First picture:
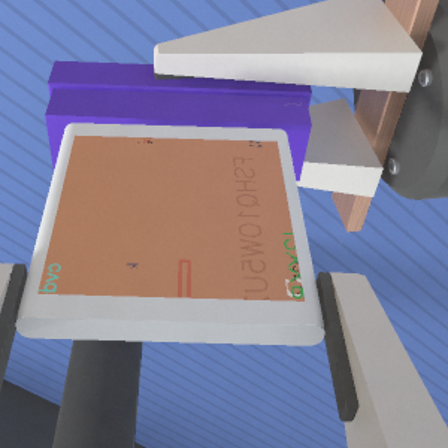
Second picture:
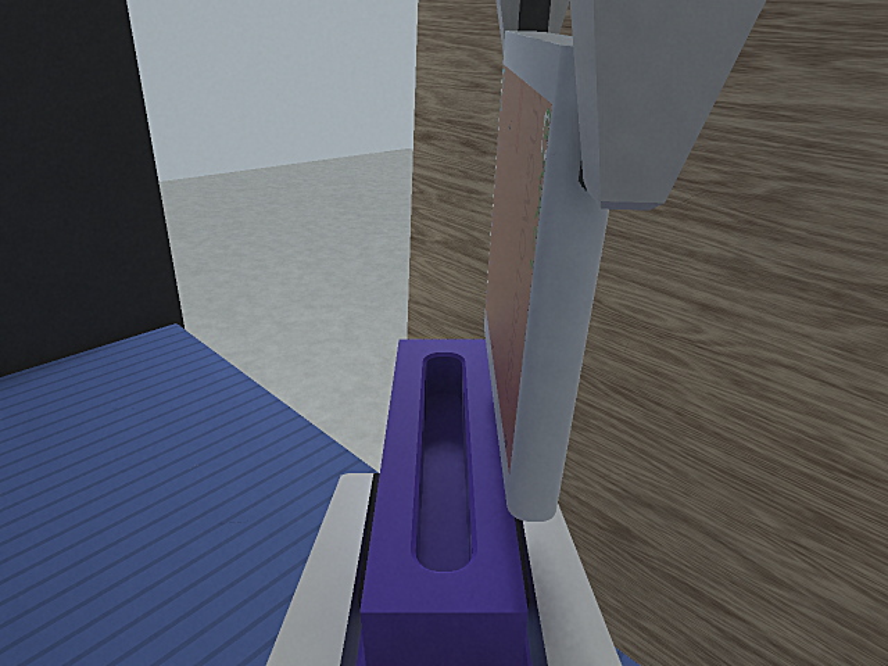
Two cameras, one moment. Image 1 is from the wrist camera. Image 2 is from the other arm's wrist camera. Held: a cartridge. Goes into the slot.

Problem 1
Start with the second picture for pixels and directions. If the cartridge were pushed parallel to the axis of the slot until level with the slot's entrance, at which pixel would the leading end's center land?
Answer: [509, 433]
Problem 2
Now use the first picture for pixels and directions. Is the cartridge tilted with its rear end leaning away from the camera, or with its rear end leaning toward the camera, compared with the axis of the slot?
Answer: Toward
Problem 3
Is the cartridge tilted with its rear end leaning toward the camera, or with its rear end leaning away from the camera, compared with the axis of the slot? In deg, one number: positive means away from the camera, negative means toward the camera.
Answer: -2
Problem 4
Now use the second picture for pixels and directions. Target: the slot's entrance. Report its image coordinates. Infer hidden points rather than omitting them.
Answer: [443, 434]
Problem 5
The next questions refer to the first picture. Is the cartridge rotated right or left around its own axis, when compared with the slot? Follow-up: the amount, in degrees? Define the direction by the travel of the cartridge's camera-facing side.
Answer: 0 degrees
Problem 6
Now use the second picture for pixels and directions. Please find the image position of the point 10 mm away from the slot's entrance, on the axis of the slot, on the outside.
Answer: [443, 389]
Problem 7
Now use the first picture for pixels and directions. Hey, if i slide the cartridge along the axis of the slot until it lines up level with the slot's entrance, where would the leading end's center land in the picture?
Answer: [177, 116]
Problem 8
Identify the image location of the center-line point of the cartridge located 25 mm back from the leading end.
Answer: [174, 207]
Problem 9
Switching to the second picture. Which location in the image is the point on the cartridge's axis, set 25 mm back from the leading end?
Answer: [526, 265]
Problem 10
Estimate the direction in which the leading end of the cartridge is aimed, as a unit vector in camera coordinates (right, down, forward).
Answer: [-0.03, 0.87, 0.49]
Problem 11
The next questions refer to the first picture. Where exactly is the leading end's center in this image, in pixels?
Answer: [176, 136]
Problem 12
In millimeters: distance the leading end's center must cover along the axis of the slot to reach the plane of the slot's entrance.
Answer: 8.1 mm
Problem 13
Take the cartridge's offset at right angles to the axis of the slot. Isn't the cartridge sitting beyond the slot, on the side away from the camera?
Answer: No
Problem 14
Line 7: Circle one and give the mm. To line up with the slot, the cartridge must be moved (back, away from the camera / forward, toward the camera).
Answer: Back, away from the camera, 12.0 mm
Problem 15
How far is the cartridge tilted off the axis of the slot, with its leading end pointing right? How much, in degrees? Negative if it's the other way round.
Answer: -1
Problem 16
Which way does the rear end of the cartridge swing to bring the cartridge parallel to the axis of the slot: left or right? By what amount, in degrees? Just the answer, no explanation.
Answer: 1 degree left
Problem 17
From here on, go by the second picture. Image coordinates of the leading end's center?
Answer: [511, 397]
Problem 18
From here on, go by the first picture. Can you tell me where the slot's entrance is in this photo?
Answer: [177, 149]
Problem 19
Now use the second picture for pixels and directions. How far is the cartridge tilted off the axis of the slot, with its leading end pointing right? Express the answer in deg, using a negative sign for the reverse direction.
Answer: -2
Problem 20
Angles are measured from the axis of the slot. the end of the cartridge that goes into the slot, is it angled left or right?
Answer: left
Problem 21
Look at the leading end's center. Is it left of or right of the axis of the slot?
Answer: Right
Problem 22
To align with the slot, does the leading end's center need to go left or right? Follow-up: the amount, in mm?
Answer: 11.9 mm left
